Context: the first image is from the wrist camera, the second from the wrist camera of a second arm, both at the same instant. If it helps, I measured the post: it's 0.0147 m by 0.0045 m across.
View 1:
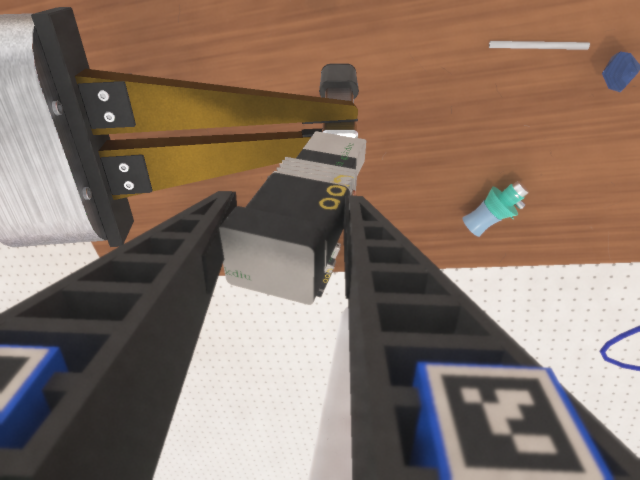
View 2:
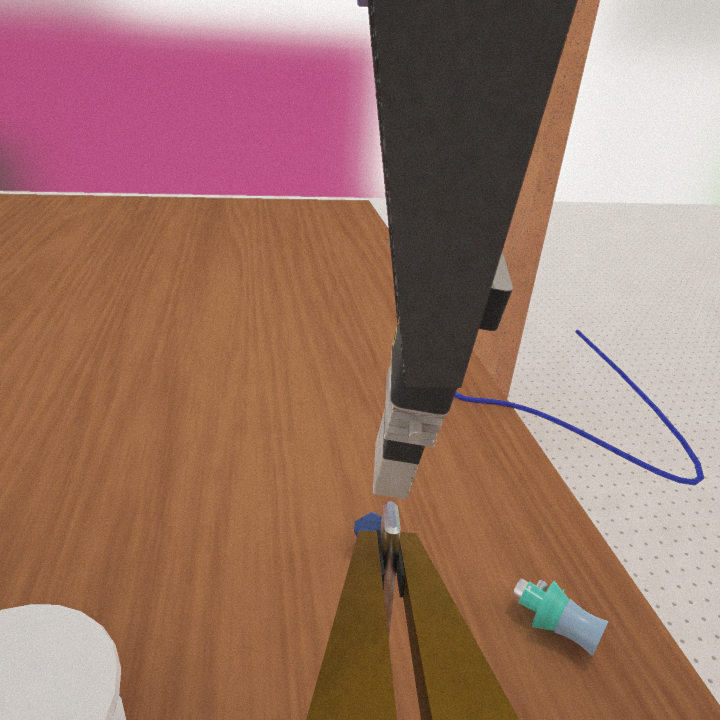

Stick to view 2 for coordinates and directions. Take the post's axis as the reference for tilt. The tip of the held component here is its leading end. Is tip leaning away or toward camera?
away
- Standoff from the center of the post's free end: 15.1 mm

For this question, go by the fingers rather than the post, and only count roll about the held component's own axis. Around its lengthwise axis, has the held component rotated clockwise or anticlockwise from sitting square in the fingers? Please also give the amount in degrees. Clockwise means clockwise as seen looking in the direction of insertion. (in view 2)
Anticlockwise, 0.3°
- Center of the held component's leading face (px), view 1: (340, 146)

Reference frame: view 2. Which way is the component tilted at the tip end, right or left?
Left
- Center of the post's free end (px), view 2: (391, 514)
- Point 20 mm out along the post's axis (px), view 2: (397, 454)
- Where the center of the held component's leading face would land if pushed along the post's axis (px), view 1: (339, 132)
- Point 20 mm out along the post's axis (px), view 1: (340, 155)
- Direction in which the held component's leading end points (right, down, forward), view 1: [0.31, -0.61, 0.73]
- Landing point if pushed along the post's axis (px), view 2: (386, 514)
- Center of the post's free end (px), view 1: (339, 136)
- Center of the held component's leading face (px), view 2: (390, 469)

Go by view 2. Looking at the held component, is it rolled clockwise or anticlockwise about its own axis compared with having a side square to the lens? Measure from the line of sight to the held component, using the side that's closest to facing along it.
Anticlockwise

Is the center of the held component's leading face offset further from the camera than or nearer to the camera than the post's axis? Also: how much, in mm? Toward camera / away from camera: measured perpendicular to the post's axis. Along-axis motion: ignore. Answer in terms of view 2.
Nearer, 0.3 mm

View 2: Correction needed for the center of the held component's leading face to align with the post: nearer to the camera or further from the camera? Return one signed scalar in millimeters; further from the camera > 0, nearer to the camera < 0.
+0.3
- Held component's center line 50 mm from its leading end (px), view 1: (292, 225)
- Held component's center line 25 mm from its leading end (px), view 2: (410, 404)

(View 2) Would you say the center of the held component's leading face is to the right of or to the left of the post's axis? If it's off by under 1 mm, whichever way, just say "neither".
Left

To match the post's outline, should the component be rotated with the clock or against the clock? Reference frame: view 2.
against

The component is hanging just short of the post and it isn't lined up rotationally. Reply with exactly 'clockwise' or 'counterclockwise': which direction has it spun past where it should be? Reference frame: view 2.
clockwise
